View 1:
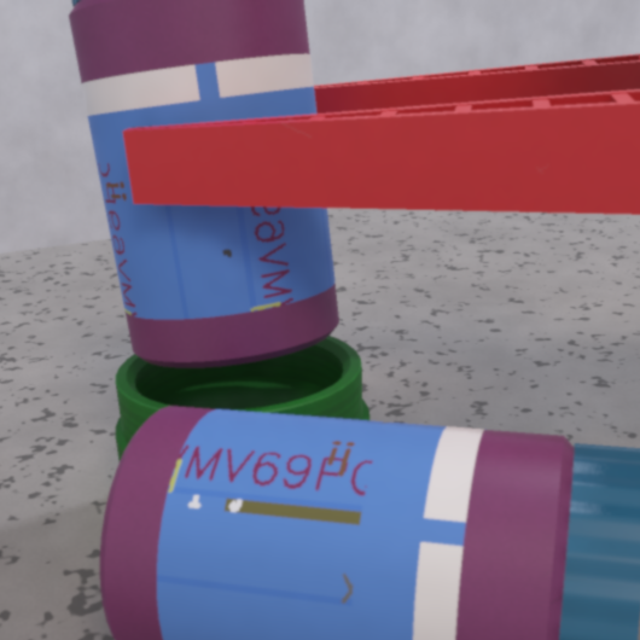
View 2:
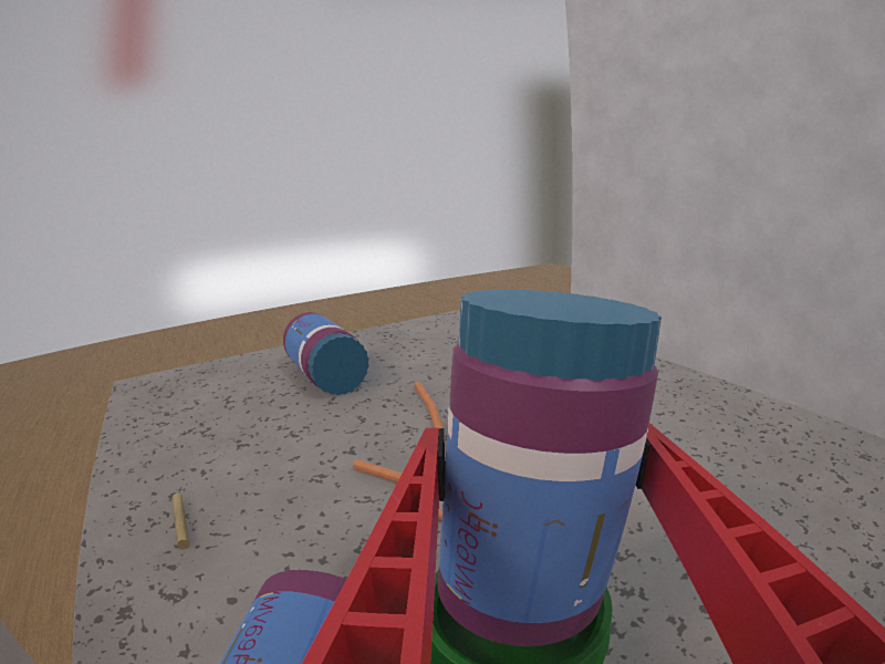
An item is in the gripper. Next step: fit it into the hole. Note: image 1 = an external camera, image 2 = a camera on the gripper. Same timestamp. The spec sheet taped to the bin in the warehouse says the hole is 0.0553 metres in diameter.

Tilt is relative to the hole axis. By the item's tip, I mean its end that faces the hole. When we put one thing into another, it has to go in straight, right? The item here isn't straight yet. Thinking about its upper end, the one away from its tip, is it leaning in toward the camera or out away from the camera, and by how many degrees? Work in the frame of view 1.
Out away from the camera, 6 degrees.

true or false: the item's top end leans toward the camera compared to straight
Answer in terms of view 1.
false

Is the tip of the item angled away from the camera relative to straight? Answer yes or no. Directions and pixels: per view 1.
no

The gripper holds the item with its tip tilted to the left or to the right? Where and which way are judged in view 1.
The tip is tilted to the right.

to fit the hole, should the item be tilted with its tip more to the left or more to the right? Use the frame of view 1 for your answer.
left

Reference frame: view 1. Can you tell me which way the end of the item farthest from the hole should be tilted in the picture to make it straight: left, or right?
Right
